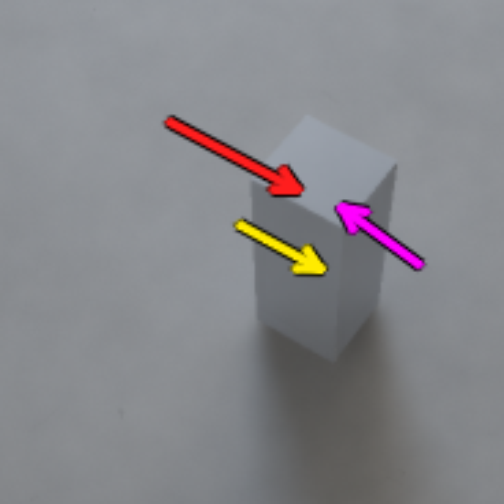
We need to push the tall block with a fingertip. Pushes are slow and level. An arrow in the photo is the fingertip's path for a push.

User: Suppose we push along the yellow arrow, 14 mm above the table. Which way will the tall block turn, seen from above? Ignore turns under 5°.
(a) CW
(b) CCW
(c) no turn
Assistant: a

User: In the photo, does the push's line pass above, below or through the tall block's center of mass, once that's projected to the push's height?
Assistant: Above it

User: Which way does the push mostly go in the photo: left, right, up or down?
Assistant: right
